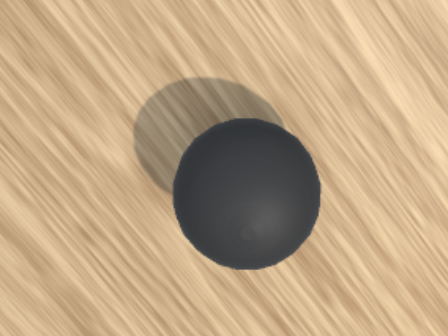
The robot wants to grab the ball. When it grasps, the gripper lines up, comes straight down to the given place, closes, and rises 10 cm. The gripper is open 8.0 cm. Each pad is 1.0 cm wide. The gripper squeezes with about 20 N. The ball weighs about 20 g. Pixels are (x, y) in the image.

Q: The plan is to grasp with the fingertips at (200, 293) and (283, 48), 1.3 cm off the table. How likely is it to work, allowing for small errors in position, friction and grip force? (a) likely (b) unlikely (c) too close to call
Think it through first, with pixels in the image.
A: Way in: clear.
The fingers overlap it by 2.7 cm from their tips.
Width at the pads: 3.9 cm
Once gripped, the pads press on it head-on.
Weight: about 20 g
Center of mass: (246, 192), 0.2 cm horizontally from the middle of where it's gripped
The pads can hold that.
Answer: a
